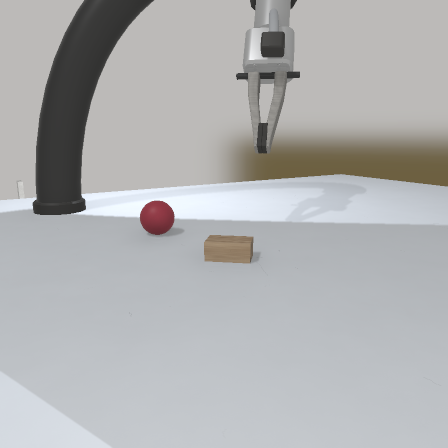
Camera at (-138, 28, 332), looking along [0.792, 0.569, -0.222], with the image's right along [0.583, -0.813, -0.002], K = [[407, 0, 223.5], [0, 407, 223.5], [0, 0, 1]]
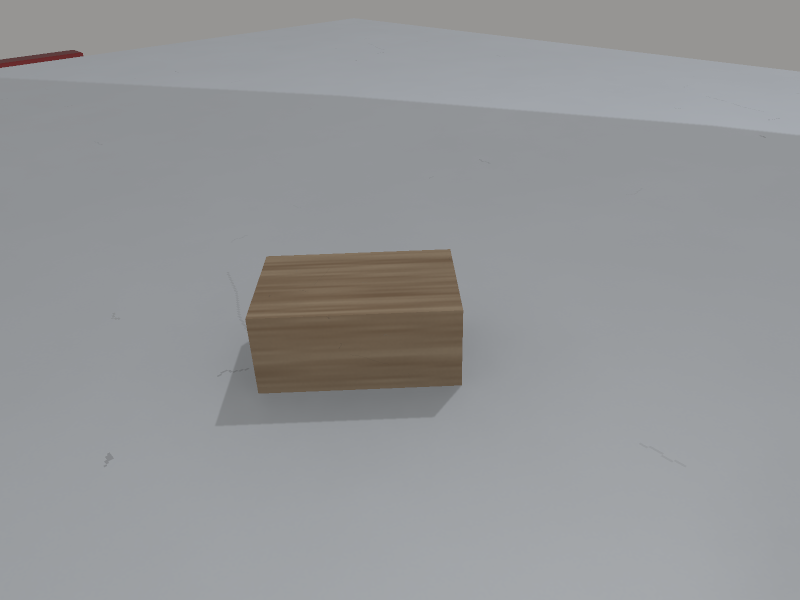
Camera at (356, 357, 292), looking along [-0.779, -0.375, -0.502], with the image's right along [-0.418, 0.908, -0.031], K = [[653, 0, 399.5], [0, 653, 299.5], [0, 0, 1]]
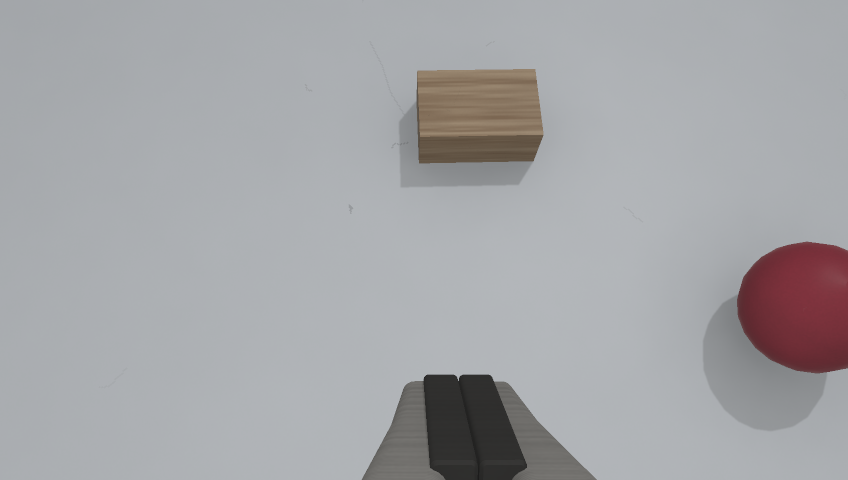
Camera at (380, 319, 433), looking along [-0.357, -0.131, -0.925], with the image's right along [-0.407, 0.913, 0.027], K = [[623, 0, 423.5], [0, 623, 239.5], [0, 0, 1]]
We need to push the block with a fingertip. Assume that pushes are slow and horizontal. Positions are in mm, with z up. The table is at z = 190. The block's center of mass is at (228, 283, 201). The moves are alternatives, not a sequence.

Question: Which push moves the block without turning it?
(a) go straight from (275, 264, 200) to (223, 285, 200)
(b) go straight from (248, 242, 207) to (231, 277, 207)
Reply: (b)

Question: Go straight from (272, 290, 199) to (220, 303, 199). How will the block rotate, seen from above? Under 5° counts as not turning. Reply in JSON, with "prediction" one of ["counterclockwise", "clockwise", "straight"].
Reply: {"prediction": "counterclockwise"}

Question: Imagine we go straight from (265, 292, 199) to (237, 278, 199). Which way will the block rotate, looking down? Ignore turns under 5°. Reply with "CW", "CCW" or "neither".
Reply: CW

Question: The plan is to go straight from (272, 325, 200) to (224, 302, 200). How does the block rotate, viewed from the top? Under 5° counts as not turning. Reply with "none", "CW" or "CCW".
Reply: CCW

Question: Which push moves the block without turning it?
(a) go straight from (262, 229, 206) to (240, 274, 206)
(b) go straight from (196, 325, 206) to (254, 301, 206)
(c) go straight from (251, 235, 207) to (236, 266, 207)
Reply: (c)

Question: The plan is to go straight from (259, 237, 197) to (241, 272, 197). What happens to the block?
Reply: It slides, and turns counterclockwise by about 15° (seen from above).

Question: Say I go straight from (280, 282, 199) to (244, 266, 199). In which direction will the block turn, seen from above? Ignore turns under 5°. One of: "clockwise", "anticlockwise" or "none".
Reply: clockwise

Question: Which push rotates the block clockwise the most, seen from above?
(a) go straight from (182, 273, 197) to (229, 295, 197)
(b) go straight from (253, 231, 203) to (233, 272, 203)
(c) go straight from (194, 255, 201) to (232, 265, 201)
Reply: (a)
